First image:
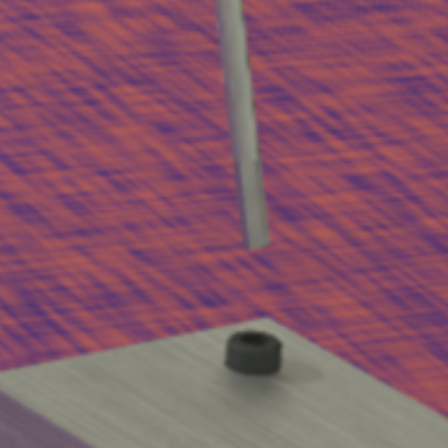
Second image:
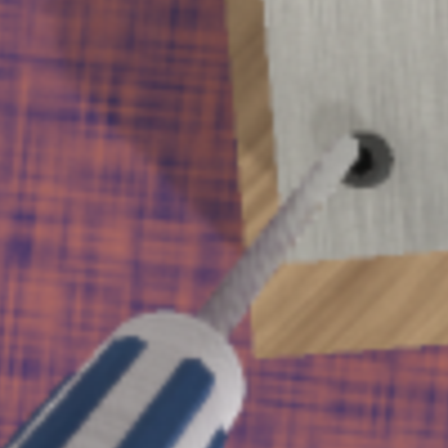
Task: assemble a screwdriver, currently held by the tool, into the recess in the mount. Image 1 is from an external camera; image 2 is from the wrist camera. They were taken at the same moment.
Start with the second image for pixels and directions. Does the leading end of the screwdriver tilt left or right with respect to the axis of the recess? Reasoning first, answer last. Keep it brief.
Leading end at (346, 147)
50 mm back along its center line: (242, 284)
If it were straight, that would be at (200, 143)
The difference has a component of 36.5 px right
At about 11.52 px/mm, that's 36.5 / 11.52 = 3.2 mm
Its back end leans asin(3.2 / 50) = 4° that way, so its leading end points left
=> Left
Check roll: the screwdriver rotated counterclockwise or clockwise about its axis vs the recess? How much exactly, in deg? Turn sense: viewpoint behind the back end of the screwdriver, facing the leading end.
Can't tell exactly from this view: probably between 19 degrees clockwise and 15 degrees counterclockwise. I'd look again from closer, or from another side.
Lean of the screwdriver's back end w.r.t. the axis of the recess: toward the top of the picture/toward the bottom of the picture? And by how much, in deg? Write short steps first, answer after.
Leading end at (346, 147)
50 mm back along its center line: (242, 284)
If it were straight, that would be at (200, 143)
The difference has a component of 141.6 px toward the bottom of the picture
At about 11.7 px/mm, that's 141.6 / 11.7 = 12.1 mm
Its back end leans asin(12.1 / 50) = 14° that way, so its leading end points toward the top of the picture
=> Down, 14 degrees
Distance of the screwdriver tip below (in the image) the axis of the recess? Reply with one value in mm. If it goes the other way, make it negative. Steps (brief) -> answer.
Leading end at (346, 147), recess at (358, 160)
Gap along the axis ≈ 12.0 mm
Pushed straight in, it lands at (372, 147)
Its miss has a component of 12.5 px toward the top of the picture
Scale that way ≈ 8.76 px/mm
Offset = 12.5 / 8.76 = 1.4 mm
=> -1.4
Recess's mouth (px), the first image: (254, 339)
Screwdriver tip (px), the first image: (256, 246)
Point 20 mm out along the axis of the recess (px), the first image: (267, 174)
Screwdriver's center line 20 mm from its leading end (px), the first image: (236, 72)
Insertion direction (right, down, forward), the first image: [-0.05, 0.95, 0.32]
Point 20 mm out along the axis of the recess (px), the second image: (312, 160)
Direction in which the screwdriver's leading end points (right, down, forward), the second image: [-0.01, -0.25, 0.97]
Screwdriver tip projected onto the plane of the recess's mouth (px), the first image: (249, 346)
